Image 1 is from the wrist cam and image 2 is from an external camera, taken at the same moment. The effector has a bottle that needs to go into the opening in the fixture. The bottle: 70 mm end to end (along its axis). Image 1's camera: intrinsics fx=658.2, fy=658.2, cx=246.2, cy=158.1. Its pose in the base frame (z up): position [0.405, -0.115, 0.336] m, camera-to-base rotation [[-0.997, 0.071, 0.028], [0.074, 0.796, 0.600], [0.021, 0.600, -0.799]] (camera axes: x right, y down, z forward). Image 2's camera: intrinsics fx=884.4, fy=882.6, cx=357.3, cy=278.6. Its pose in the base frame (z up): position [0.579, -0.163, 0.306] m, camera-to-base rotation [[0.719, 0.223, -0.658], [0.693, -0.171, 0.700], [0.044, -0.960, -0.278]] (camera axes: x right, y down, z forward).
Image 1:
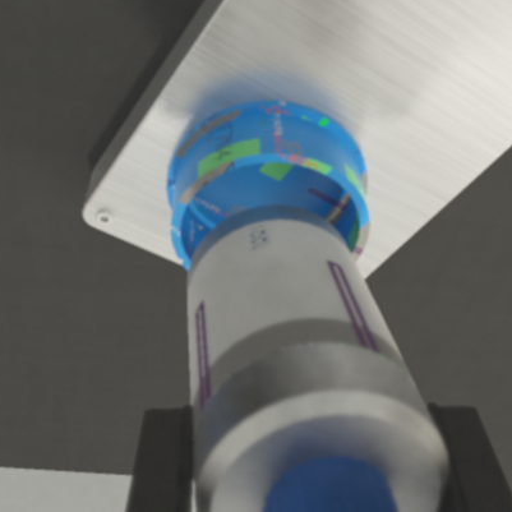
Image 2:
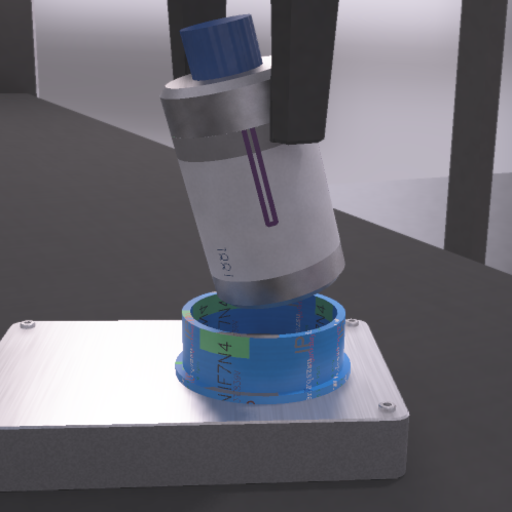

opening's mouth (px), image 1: (270, 233)
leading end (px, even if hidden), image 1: (269, 274)
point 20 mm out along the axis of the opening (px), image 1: (275, 304)
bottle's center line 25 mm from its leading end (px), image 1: (287, 348)
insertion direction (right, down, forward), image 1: [-0.02, -0.60, 0.80]
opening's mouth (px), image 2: (264, 310)
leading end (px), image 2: (282, 283)
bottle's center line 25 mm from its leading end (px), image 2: (260, 196)
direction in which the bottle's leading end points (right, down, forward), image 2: [0.20, 0.91, 0.37]
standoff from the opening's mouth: 0.69 cm
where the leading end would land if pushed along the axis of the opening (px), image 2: (282, 306)
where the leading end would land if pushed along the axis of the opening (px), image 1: (267, 252)
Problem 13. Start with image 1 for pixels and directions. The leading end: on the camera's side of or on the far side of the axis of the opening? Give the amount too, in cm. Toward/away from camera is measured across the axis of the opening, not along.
0.56 cm to the far side
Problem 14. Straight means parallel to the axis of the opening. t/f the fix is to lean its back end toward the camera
false
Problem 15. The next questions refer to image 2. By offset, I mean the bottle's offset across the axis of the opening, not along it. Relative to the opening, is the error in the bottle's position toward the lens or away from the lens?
Away from the lens
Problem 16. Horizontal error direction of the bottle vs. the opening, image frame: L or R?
R
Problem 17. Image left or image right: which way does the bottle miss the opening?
Image right
